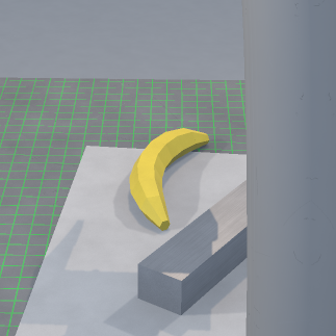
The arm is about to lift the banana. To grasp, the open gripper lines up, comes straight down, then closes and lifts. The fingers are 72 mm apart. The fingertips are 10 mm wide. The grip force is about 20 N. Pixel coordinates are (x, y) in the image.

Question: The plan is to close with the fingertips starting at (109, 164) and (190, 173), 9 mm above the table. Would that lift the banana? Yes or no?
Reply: Yes
